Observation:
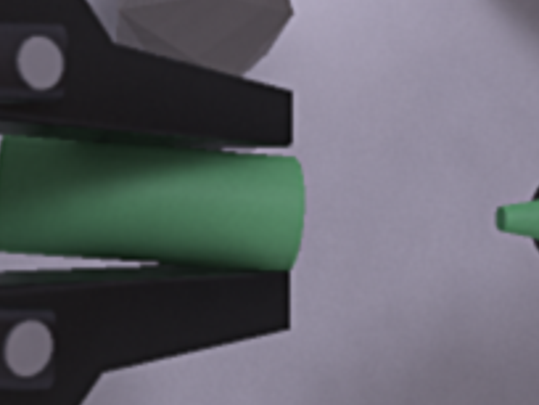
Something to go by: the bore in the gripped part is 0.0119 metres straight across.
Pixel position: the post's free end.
[500, 218]
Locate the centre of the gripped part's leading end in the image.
[291, 214]
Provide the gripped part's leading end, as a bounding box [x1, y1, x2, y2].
[279, 156, 305, 273]
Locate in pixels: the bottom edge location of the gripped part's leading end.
[287, 273]
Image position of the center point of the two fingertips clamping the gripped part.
[242, 207]
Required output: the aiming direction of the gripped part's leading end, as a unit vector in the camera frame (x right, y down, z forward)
[0.99, 0.09, 0.12]
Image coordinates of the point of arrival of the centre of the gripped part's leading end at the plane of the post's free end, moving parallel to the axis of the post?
[498, 218]
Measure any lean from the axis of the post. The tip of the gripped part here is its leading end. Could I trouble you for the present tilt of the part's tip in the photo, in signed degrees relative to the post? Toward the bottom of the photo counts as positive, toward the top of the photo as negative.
+3°
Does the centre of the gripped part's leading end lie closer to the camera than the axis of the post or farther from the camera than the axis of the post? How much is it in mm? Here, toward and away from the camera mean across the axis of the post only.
farther, 0.5 mm
